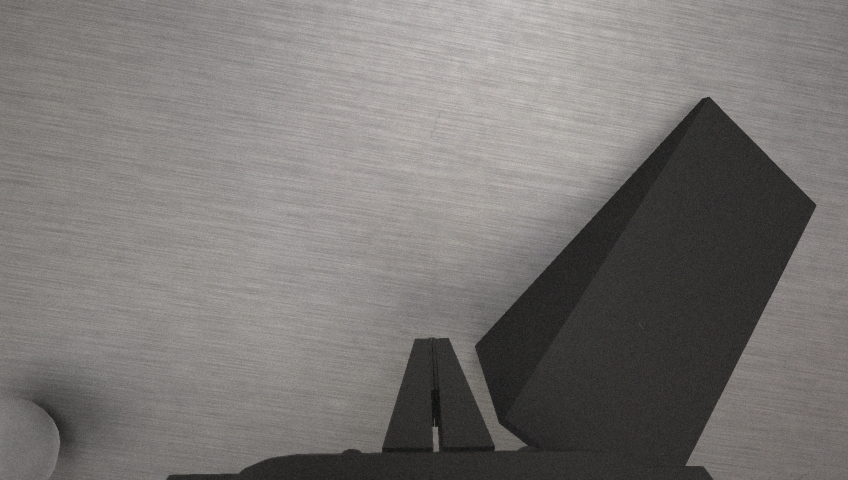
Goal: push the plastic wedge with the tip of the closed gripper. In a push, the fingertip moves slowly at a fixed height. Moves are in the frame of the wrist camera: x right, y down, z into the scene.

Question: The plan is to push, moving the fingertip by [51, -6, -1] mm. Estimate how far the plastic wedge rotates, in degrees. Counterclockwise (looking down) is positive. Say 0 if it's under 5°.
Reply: 9
